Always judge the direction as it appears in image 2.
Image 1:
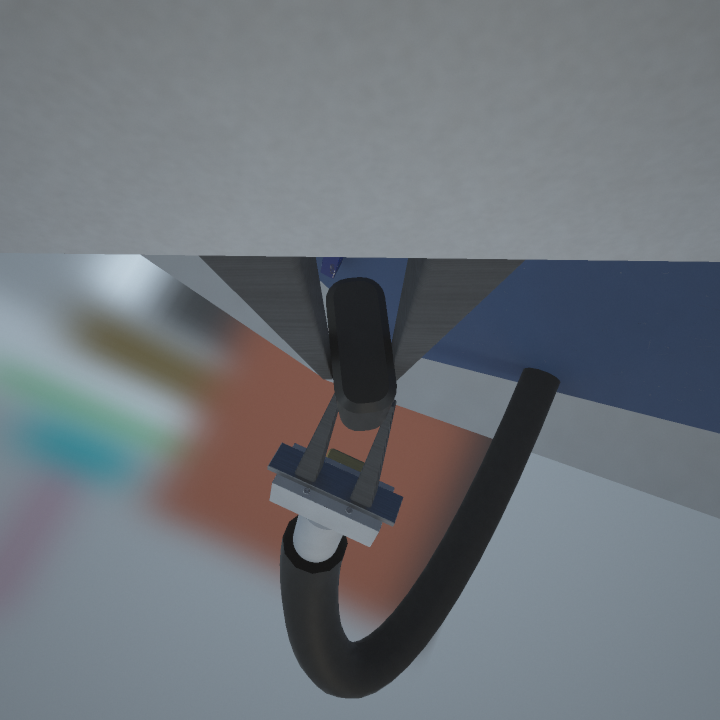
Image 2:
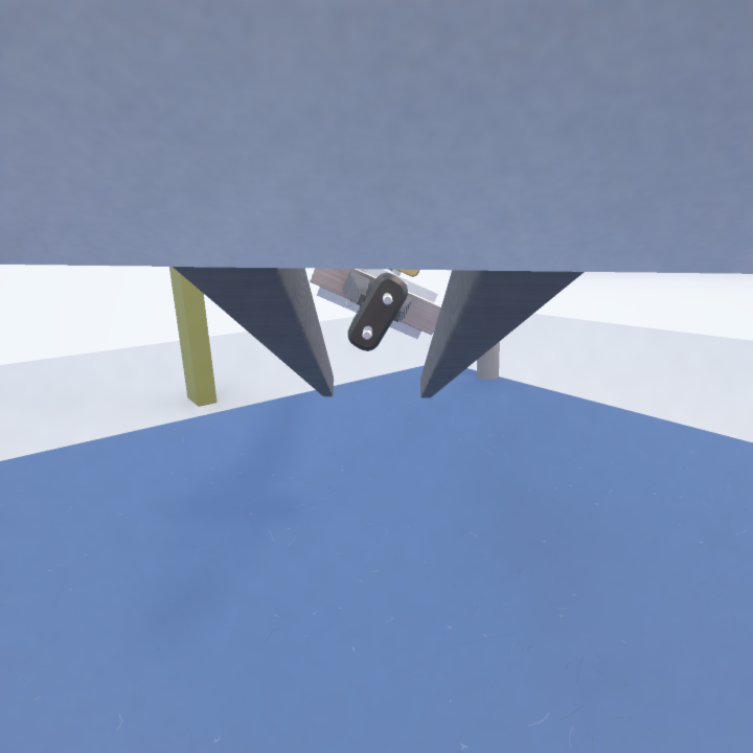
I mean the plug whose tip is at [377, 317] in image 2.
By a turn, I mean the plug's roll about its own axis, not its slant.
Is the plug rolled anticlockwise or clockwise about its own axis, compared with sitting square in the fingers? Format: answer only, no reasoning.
Clockwise
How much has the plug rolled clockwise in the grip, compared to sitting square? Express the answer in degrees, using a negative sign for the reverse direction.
7.0
